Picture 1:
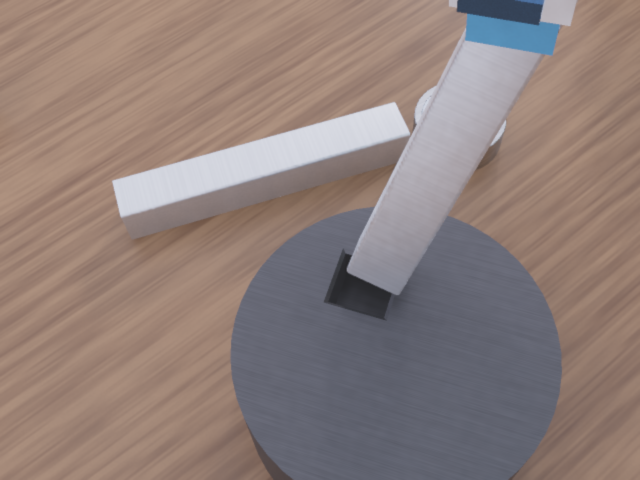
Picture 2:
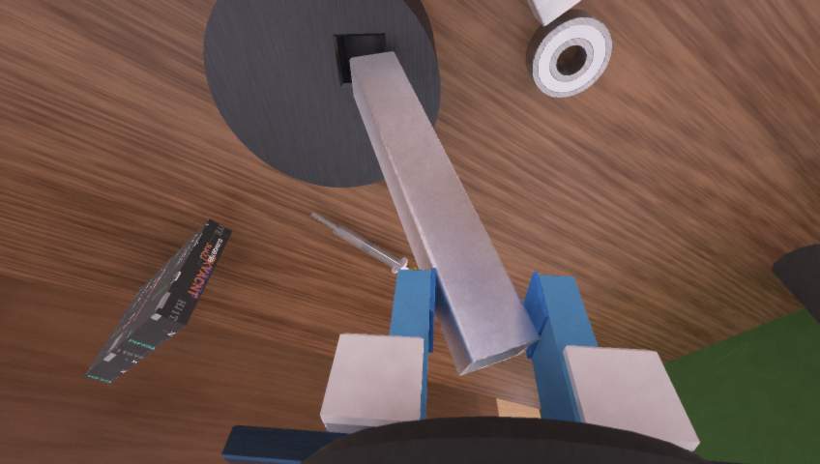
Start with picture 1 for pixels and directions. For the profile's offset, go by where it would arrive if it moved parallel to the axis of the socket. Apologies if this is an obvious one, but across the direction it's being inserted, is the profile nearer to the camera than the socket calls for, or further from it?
further
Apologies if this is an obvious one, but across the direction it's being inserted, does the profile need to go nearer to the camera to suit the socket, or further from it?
nearer
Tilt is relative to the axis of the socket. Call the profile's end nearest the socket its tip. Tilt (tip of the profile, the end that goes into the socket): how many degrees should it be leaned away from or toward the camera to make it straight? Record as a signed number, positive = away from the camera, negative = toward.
15°
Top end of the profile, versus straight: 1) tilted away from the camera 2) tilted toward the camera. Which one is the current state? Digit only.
1
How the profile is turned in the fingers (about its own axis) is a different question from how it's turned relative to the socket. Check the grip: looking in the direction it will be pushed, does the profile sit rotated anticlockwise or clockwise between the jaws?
It sits rotated clockwise between the jaws.
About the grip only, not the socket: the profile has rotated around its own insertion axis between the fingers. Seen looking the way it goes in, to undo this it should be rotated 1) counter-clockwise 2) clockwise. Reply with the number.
1
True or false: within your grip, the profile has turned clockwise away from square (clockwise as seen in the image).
True
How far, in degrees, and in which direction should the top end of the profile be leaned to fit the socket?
18° to the left
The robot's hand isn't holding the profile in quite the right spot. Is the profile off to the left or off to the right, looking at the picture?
It's off to the right.
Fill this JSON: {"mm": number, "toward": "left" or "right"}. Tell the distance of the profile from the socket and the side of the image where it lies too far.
{"mm": 4.9, "toward": "right"}
